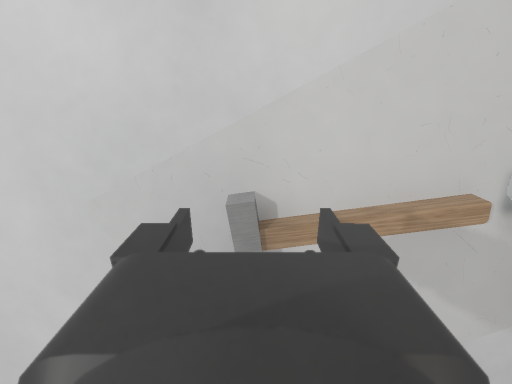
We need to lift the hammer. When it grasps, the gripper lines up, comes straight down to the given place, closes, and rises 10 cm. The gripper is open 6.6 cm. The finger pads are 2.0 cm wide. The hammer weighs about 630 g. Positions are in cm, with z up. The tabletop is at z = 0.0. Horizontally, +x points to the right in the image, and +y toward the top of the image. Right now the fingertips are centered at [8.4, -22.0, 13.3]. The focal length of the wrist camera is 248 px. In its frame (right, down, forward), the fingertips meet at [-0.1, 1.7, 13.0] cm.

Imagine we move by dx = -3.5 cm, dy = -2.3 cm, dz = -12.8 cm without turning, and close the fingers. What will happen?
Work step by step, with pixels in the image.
Open fingertips: [189, 185] and [252, 186]
Their height above the table: 0.5 cm
Way in: a finger hits the hammer at [254, 201].
Answer: A finger hits the hammer on the way in.

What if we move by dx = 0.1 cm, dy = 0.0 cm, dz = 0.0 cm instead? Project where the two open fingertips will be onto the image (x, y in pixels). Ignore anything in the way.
[194, 224] and [319, 224]

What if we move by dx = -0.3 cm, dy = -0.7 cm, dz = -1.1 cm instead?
[192, 225] and [307, 225]

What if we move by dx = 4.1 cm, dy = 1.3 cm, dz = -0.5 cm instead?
[271, 198] and [396, 198]

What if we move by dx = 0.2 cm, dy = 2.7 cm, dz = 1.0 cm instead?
[186, 180] and [332, 180]
